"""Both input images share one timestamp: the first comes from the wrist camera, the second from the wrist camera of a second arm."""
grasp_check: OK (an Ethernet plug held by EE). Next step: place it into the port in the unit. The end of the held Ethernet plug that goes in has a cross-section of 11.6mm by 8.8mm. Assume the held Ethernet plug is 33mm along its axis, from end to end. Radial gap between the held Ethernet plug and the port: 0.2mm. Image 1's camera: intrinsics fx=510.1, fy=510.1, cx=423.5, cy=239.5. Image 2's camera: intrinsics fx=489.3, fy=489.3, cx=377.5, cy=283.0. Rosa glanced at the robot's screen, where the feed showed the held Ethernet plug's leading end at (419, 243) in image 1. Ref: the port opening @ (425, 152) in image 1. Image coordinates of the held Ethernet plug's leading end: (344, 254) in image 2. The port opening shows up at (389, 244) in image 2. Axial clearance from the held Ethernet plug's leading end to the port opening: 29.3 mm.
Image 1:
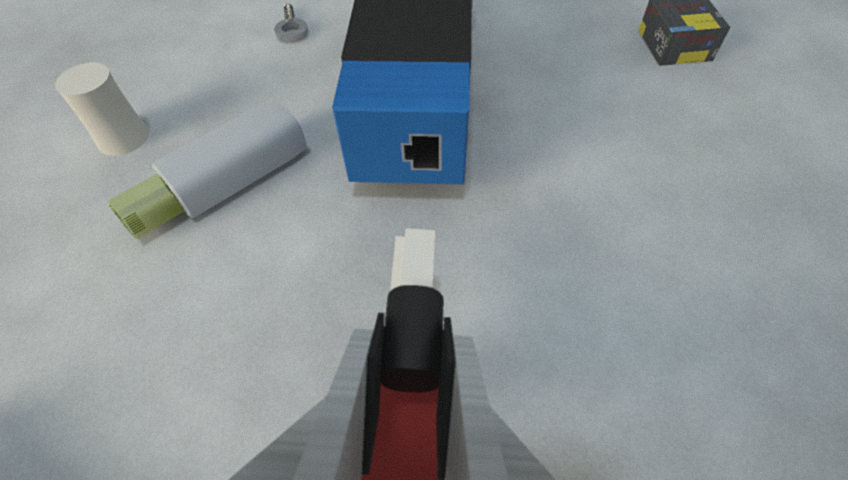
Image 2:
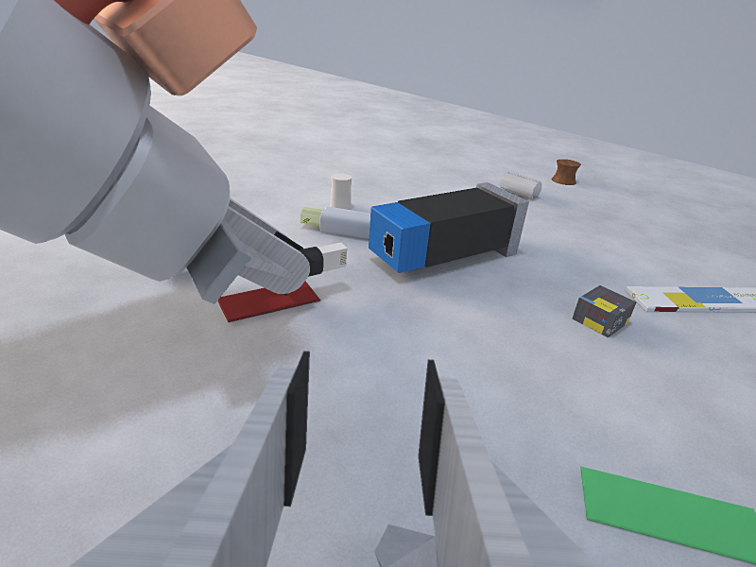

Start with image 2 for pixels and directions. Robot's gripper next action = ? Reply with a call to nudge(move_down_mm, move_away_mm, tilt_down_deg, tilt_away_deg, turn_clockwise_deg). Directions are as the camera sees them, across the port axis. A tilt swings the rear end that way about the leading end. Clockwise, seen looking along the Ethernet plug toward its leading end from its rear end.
nudge(0.2, 0.1, 0, 0, -4)
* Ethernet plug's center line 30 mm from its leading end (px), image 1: (410, 367)
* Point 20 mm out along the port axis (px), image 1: (421, 212)
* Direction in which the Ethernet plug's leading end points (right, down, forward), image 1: [0.05, -0.82, 0.57]
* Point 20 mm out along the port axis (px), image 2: (358, 251)
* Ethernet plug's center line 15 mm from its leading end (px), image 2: (318, 260)
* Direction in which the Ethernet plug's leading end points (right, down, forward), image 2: [0.85, -0.22, 0.48]
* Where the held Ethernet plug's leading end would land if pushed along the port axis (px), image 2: (389, 244)
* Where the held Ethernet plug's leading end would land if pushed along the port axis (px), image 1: (425, 152)
